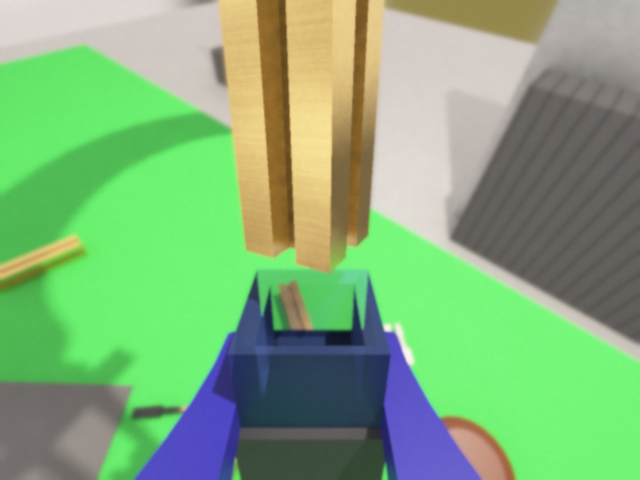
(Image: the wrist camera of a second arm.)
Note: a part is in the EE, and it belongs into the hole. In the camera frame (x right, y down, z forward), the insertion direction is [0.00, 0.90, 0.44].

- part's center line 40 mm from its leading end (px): (306, 30)
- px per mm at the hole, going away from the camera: 2.8
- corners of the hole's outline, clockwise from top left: (269, 277), (354, 277), (365, 338), (253, 338)

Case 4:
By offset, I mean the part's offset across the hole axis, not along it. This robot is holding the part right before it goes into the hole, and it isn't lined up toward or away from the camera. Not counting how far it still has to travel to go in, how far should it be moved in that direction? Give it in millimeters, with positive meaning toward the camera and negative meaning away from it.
+6.0 mm

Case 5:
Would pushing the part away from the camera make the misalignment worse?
Yes

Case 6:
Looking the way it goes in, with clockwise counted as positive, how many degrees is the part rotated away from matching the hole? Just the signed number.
+29

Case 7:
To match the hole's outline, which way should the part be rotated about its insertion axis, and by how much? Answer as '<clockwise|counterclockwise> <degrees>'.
counterclockwise 29
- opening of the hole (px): (311, 303)
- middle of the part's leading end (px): (310, 242)
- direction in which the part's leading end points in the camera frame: [0.00, 0.91, 0.41]
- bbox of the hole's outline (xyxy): [253, 277, 365, 338]

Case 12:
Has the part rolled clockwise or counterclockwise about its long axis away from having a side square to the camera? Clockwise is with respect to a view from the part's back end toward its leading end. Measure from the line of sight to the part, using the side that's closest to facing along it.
clockwise
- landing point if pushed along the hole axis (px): (310, 287)
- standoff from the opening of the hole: 0.0121 m

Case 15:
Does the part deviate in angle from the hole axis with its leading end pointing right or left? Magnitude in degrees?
0°
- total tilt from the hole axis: 2°
